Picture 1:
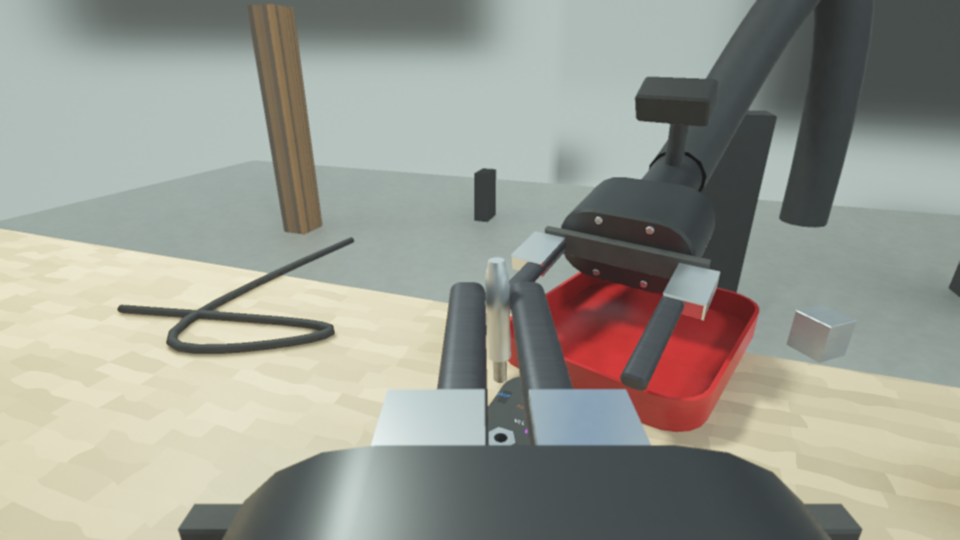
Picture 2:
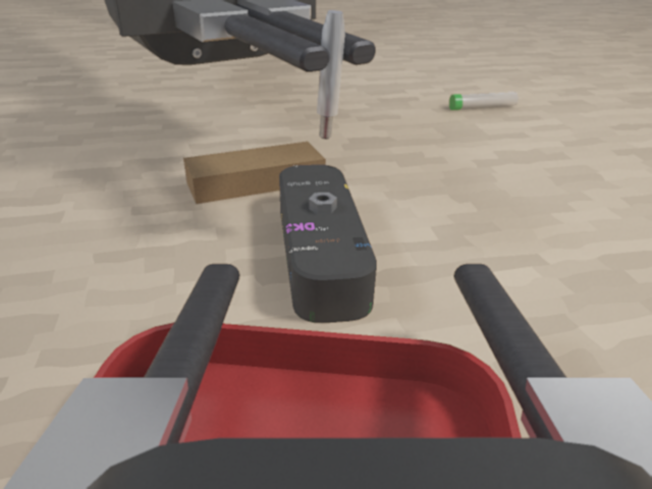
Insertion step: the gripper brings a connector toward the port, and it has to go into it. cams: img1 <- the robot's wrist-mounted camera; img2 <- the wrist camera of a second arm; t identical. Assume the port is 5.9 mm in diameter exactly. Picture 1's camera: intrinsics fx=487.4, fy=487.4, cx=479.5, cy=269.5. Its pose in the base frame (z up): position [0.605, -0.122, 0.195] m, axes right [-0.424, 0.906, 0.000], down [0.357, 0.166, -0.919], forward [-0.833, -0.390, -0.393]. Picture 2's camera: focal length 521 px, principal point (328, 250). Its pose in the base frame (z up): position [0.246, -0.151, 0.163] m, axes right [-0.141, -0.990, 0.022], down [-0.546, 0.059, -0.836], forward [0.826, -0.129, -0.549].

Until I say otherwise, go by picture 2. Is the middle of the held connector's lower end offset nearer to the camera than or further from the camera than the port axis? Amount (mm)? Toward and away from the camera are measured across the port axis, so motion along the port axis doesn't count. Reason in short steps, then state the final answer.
Picture 2: tip at (325, 137), port at (322, 198)
Picture 1: tip at (500, 380), port at (500, 437)
Let g be the gap along the axis, d the offset away from picture 2's camera, and s the offset to the right in picture 2
s ≈ 0.4 mm
In picture 2 it looks 25.9 mm out along the axis: 0.89 g + 0.46 d = 25.9
In picture 1 it looks 21.2 mm out along the axis: 0.74 g - 0.58 d + 0.34 s = 21.2
Solving: g = 28.8 mm, d = 0.5 mm
So: Further, 0.5 mm

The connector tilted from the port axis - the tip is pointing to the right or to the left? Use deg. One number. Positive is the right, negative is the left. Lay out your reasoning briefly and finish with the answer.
Tip at (325, 137)
50 mm back along its center line: (335, 11)
If it were straight, that would be at (327, 11)
The difference has a component of 7.8 px to the right
At about 2.65 px/mm, that's 7.8 / 2.65 = 2.9 mm
Its upper end leans asin(2.9 / 50) = 3° that way, so its tip points to the left
So: -3
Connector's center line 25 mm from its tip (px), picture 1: (498, 323)
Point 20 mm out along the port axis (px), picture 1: (501, 398)
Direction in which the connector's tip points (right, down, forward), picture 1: [0.04, 0.94, 0.35]
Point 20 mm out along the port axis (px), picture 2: (323, 157)
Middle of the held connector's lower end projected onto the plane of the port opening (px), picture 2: (323, 197)
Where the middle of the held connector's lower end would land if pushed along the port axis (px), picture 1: (499, 438)

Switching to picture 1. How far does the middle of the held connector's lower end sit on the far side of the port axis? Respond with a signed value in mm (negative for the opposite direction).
-0.3

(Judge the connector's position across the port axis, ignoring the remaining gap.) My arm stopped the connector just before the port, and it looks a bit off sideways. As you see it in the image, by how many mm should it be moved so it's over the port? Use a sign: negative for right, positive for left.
-0.7 mm
